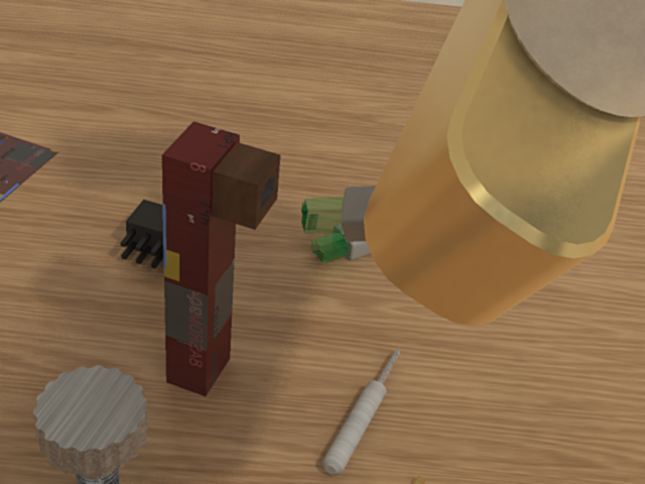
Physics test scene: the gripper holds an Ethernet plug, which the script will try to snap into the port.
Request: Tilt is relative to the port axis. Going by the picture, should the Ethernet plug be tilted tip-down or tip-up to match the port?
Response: tip-up
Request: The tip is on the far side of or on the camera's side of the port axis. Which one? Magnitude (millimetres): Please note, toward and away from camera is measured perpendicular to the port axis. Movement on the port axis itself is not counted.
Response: 3.2 mm to the far side
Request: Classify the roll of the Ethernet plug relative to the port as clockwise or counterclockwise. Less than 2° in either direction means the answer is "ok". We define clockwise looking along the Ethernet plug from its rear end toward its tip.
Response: counterclockwise
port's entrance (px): (268, 192)
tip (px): (304, 216)
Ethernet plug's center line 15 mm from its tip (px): (345, 214)
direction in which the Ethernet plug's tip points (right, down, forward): [-0.98, 0.03, 0.21]
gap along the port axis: 15.0 mm
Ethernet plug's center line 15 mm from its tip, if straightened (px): (343, 228)
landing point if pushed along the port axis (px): (266, 204)
